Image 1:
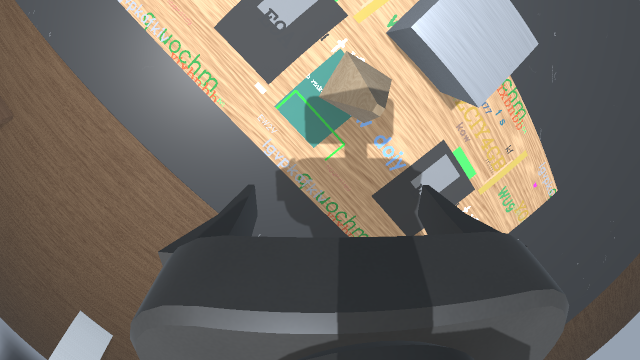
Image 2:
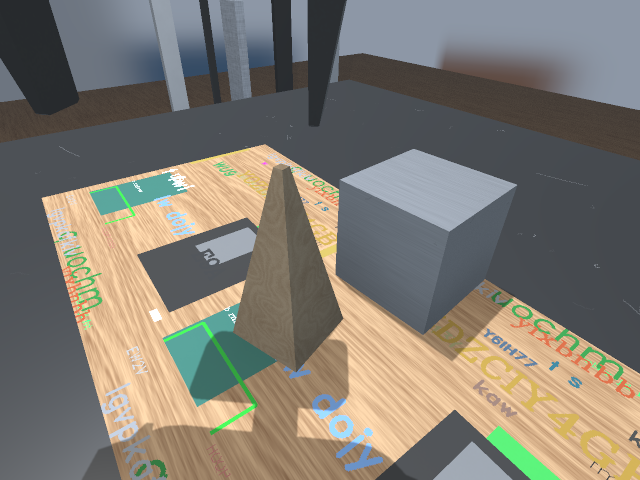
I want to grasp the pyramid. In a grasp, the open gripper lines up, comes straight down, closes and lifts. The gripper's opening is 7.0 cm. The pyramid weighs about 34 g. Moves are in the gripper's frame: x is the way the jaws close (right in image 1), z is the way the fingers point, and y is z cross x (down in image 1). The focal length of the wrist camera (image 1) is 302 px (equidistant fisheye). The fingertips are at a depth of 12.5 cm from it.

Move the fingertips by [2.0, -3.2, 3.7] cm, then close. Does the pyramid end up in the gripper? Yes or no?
Yes
